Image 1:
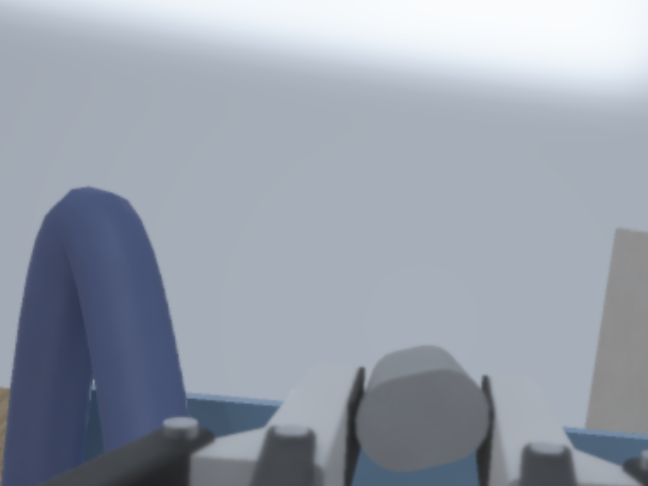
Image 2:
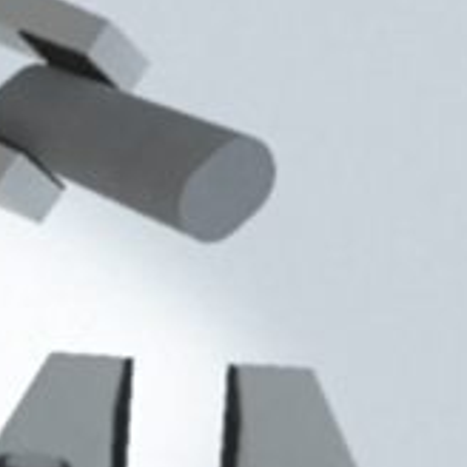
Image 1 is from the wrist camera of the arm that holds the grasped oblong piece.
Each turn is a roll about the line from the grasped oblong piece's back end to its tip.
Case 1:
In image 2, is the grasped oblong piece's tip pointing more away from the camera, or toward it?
toward

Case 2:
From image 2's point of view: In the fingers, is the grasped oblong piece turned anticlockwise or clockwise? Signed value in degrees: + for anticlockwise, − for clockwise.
-16

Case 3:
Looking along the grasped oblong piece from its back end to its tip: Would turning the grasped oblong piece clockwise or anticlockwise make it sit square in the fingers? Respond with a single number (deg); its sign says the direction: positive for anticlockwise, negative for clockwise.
-16

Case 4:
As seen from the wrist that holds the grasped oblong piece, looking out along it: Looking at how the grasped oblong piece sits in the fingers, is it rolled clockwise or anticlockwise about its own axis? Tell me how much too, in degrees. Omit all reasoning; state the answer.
anticlockwise, 16°

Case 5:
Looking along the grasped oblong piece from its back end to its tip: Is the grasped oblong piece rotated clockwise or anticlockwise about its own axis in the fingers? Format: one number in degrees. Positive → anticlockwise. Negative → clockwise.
16
